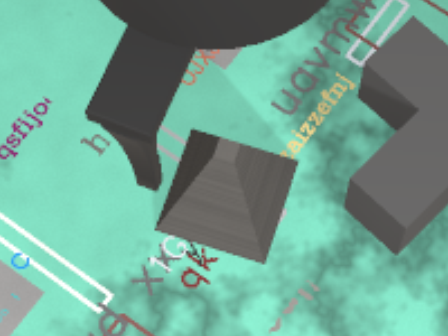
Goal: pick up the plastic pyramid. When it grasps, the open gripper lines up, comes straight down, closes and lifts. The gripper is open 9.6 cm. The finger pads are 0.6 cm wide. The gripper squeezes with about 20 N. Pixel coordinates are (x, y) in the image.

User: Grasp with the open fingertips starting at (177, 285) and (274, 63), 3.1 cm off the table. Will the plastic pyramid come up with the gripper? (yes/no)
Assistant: yes
